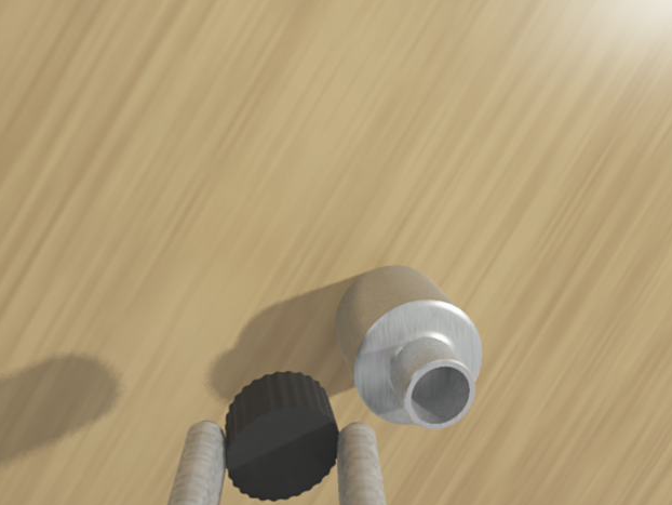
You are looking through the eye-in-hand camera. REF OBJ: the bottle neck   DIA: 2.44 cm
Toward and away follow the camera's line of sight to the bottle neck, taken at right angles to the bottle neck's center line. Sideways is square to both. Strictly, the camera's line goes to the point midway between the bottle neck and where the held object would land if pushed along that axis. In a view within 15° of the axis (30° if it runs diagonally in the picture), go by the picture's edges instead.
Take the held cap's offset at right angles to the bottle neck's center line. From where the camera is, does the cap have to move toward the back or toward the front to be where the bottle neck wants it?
back
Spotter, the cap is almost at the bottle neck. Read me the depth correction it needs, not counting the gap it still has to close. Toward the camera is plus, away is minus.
-22.2 mm
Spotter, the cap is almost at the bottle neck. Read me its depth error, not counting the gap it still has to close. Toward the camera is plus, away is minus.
+22.2 mm
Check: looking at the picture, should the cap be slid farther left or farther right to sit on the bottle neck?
Farther right
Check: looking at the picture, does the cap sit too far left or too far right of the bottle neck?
Too far left
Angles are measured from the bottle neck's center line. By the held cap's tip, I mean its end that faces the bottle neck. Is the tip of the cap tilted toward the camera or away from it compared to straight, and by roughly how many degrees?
Toward the camera, 7°
